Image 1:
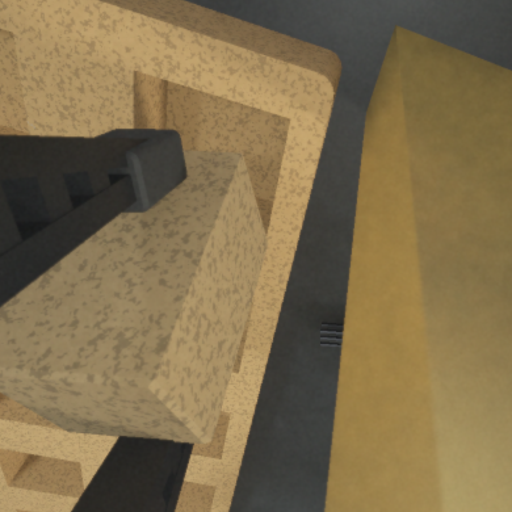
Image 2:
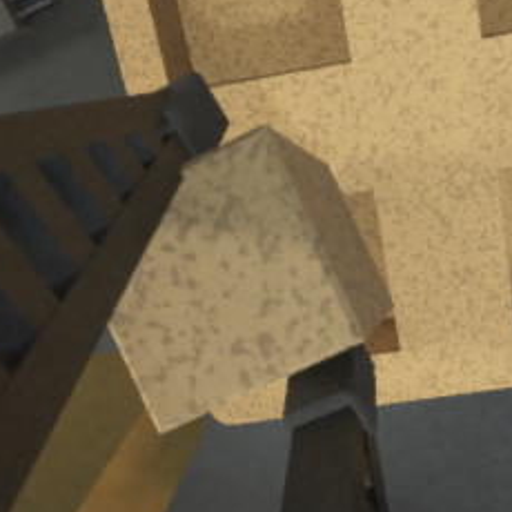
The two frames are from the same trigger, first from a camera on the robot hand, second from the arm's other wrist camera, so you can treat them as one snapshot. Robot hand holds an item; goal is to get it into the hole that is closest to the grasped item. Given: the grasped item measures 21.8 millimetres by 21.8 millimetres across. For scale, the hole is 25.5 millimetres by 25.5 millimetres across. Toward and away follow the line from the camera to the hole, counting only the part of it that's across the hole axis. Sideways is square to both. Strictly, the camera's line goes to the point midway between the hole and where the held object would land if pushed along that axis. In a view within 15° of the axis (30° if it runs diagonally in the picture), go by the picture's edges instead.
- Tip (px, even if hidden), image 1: (197, 197)
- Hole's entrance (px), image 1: (207, 164)
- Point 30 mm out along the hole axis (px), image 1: (134, 263)
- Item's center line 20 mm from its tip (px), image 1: (156, 289)
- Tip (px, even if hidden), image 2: (293, 268)
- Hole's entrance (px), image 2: (303, 286)
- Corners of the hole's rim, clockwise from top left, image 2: (200, 217), (373, 189), (401, 351), (239, 374)
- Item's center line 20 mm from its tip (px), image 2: (259, 274)
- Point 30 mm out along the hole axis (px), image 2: (273, 372)
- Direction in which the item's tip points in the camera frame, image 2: [0.12, -0.06, 0.99]
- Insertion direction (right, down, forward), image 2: [0.05, -0.32, 0.94]
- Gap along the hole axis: 4.6 mm
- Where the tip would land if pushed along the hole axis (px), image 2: (297, 259)
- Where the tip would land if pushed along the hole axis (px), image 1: (205, 185)
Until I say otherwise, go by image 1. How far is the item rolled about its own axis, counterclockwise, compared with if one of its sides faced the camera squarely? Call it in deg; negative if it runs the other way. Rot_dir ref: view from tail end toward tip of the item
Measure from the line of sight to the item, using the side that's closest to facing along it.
32.5
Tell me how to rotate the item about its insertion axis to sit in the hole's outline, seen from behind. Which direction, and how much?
Clockwise, 16.8 degrees
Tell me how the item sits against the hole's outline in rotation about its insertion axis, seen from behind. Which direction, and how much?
Counterclockwise, 16.8 degrees
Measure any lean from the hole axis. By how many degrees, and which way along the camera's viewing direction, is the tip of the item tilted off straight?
14.1° toward the camera
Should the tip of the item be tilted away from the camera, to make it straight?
Yes
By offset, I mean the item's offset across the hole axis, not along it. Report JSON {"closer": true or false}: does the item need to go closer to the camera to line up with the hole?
{"closer": true}
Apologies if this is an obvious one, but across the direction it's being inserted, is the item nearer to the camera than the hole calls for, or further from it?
further
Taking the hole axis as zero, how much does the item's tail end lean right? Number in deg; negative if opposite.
7.8
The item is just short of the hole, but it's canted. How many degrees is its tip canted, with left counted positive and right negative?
+7.8°
